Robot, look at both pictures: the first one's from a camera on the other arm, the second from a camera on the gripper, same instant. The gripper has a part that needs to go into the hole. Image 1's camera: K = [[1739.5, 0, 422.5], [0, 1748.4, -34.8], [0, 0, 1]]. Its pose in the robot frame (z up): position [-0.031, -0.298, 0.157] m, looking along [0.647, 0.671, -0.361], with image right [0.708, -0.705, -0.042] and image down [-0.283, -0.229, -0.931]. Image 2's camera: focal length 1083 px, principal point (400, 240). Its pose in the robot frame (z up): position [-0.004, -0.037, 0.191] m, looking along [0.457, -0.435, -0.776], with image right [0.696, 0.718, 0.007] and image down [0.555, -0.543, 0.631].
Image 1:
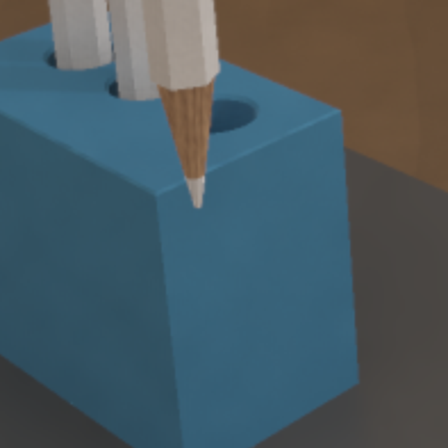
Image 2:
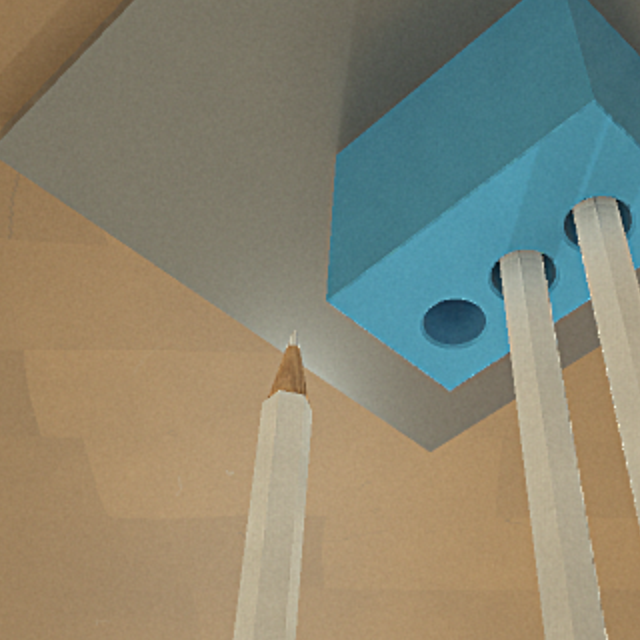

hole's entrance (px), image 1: (215, 113)
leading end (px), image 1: (198, 206)
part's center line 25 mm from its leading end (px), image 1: (179, 17)
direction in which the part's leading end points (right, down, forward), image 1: [0.04, 0.93, 0.36]
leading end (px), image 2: (294, 332)
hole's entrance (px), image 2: (454, 324)
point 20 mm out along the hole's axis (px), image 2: (460, 410)
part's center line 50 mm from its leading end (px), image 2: (270, 582)
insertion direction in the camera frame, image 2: [-0.01, -0.63, 0.78]
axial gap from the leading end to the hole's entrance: 1.0 mm
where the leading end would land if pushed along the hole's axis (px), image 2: (295, 328)
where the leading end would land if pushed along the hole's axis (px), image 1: (198, 213)
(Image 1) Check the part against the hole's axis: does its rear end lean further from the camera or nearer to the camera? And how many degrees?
0 deg
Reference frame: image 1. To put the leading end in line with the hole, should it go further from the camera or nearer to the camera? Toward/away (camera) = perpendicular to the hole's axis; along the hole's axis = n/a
further
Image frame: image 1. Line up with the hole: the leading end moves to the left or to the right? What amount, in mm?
right, 3.4 mm
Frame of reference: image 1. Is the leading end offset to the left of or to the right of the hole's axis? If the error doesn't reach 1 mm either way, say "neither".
left
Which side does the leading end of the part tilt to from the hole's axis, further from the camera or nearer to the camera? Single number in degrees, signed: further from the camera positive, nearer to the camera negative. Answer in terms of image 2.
0
